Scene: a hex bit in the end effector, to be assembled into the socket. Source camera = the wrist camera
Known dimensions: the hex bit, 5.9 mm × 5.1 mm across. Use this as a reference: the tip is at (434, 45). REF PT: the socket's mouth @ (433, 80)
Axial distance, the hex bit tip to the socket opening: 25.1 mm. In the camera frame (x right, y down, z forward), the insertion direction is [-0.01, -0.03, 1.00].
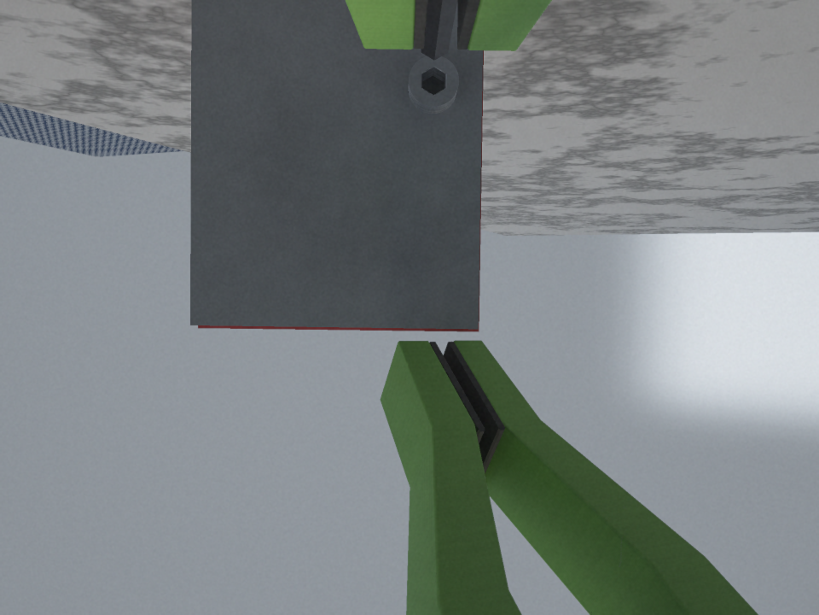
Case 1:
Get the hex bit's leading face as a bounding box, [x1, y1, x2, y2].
[420, 30, 448, 60]

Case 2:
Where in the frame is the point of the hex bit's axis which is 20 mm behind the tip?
(439, 5)

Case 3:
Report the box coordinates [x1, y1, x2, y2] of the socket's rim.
[421, 67, 445, 93]

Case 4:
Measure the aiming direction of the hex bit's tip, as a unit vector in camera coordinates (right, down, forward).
[-0.01, -0.03, 1.00]

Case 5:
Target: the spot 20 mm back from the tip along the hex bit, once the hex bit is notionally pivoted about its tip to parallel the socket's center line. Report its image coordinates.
(439, 5)

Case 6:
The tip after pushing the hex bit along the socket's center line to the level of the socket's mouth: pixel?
(429, 81)

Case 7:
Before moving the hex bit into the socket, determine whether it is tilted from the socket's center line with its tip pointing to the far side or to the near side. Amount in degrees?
0 degrees

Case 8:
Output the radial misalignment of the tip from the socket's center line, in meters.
0.0009 m
